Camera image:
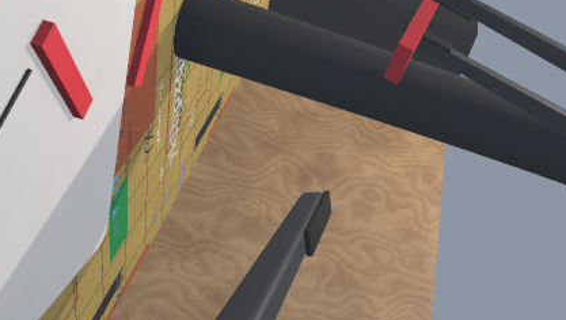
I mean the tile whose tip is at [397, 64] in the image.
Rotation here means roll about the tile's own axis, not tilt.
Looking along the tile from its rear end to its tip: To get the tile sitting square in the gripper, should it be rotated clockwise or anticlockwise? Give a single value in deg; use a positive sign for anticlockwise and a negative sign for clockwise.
6
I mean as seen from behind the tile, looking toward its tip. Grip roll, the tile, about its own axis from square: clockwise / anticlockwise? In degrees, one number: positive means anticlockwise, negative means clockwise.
-6
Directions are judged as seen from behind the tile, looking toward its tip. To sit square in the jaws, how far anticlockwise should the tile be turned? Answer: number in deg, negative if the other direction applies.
6
